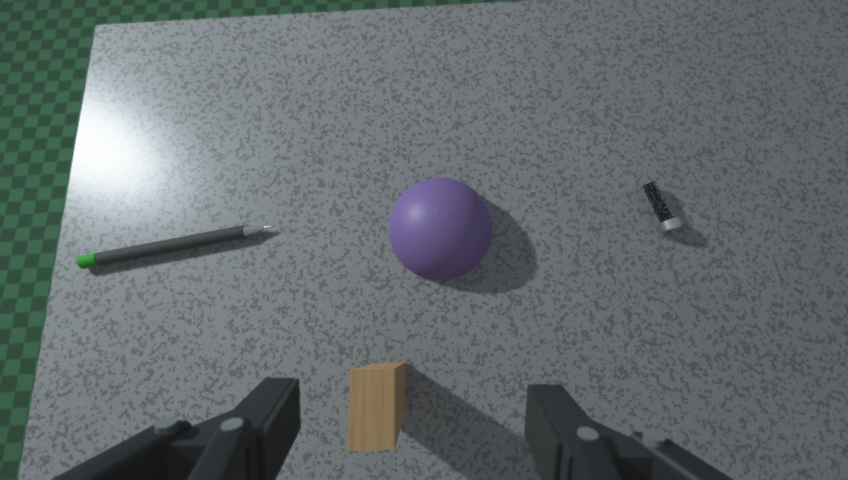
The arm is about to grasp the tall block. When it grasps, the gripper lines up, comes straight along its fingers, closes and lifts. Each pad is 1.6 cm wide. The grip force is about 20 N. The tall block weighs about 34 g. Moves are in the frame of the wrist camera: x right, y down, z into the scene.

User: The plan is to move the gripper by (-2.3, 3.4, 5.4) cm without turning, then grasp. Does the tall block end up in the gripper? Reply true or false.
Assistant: true

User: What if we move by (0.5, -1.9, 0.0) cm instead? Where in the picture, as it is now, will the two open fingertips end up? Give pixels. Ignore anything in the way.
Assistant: (318, 338) and (542, 343)

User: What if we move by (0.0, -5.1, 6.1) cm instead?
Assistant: (341, 235) and (491, 239)
